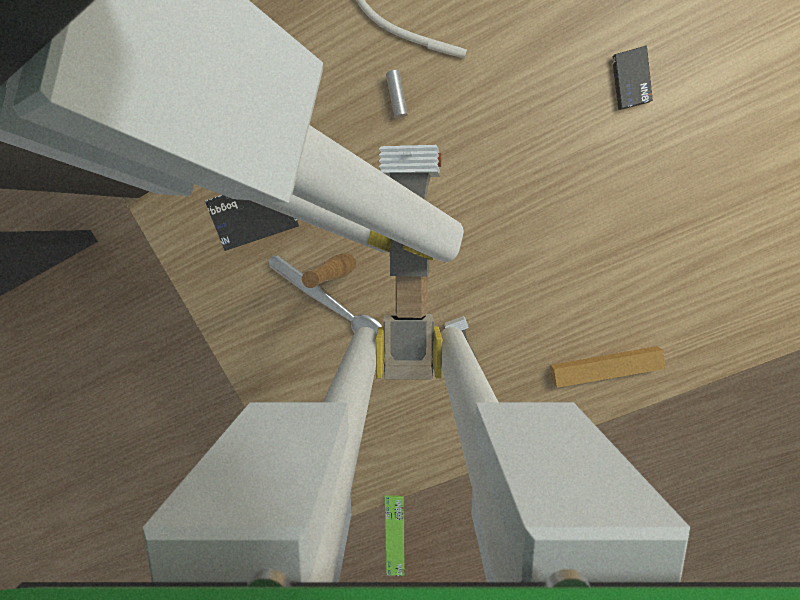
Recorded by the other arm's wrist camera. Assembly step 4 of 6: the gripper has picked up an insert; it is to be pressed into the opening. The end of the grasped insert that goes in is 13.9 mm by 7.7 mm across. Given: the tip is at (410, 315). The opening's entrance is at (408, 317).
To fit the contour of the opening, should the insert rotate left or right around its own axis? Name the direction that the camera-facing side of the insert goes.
Right
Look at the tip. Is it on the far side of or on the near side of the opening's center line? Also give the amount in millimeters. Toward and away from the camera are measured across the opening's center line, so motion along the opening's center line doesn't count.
1.5 mm to the near side
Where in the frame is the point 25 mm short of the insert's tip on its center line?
(410, 256)
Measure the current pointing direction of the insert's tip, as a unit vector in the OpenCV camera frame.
[0.00, 0.98, 0.20]
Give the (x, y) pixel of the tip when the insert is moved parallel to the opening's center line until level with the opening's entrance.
(410, 318)
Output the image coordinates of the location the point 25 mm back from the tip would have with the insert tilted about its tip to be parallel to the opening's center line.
(410, 256)
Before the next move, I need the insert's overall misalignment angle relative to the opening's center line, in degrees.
0
